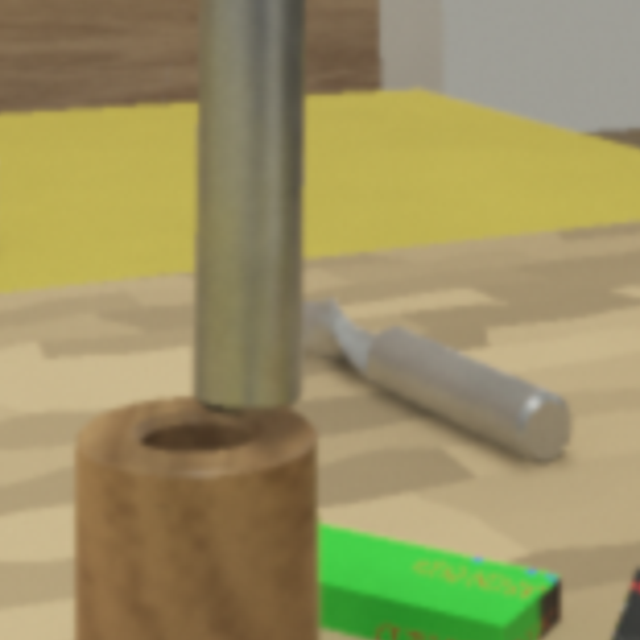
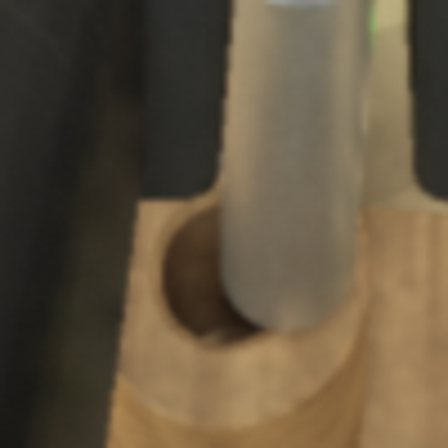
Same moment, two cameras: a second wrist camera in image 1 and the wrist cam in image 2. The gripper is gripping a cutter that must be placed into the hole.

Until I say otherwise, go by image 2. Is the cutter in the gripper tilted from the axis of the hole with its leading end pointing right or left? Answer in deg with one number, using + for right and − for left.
-1.5
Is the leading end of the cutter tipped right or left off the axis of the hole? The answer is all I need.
left
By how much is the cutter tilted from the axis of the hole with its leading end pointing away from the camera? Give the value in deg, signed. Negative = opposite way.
-2.7
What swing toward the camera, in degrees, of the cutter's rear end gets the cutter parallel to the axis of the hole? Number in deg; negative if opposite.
2.7
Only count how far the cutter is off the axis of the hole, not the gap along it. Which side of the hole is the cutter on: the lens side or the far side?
the lens side
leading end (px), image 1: [247, 404]
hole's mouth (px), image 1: [196, 430]
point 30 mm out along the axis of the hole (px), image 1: [194, 78]
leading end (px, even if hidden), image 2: [287, 266]
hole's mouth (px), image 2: [227, 266]
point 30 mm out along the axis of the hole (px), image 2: [217, 57]
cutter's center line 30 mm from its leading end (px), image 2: [298, 32]
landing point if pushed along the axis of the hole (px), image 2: [287, 281]
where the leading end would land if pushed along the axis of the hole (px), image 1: [247, 433]
